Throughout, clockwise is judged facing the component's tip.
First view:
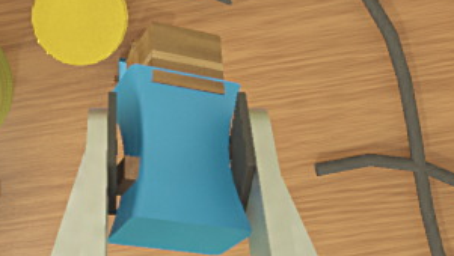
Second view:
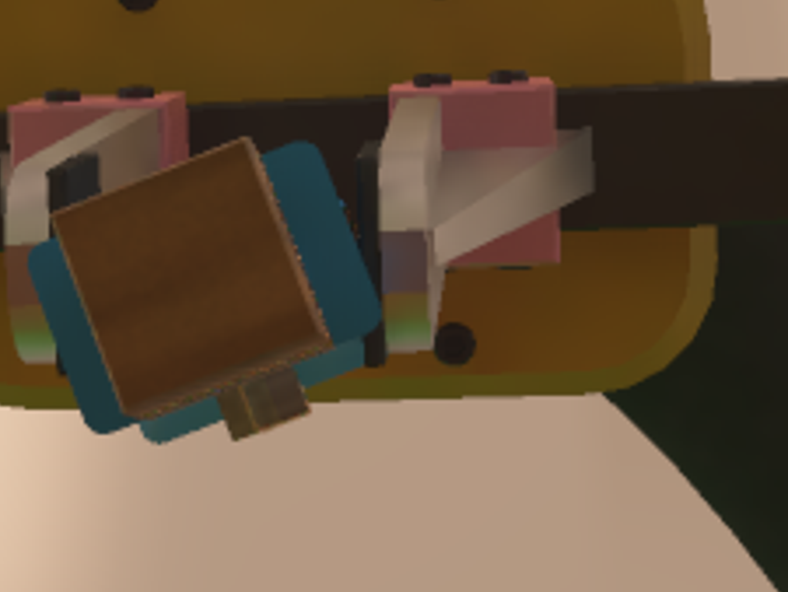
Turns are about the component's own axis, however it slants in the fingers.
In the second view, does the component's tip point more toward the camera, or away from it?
Toward
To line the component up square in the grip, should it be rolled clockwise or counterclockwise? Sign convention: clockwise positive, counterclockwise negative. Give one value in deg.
20
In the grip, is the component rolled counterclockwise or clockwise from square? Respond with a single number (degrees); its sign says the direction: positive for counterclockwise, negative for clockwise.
20
